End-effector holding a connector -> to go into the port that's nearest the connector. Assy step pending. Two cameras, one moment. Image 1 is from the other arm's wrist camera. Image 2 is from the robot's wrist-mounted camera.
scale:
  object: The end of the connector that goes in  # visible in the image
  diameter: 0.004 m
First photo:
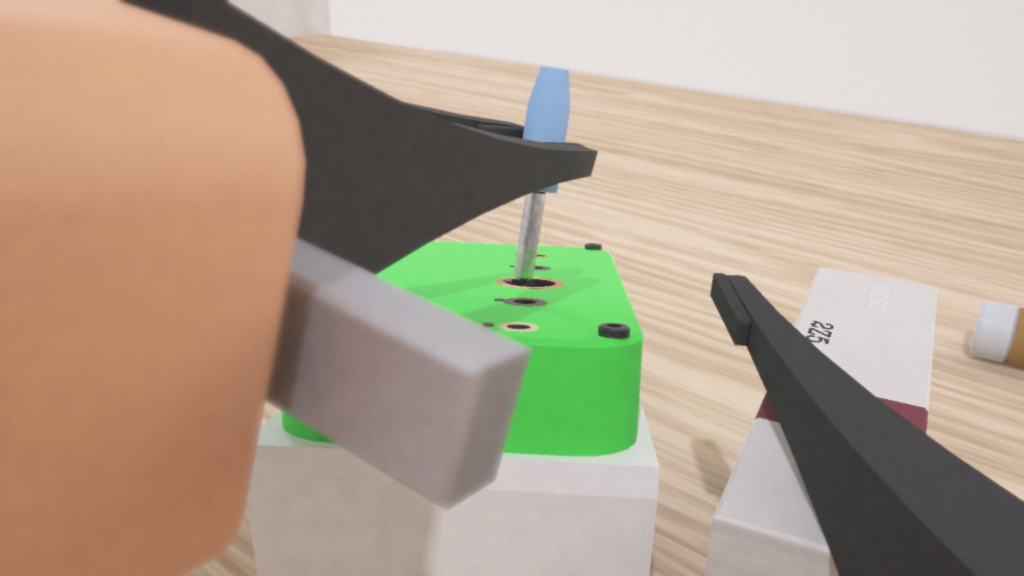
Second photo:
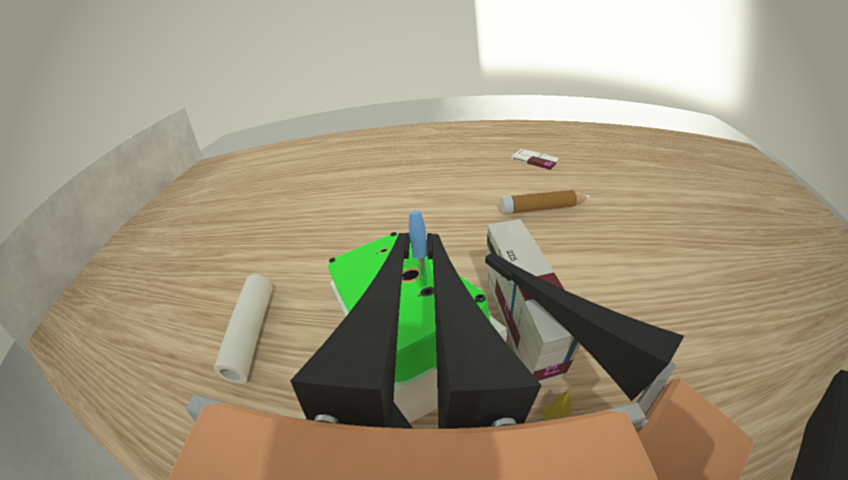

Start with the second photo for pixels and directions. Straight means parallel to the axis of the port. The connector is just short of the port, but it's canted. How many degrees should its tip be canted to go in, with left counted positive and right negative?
-7°
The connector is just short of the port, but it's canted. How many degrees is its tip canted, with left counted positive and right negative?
+7°
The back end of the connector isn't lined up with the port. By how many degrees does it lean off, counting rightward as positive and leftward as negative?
+7°
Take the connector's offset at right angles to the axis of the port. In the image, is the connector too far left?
Yes
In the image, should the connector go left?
No
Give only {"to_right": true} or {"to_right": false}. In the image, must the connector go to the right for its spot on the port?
{"to_right": true}
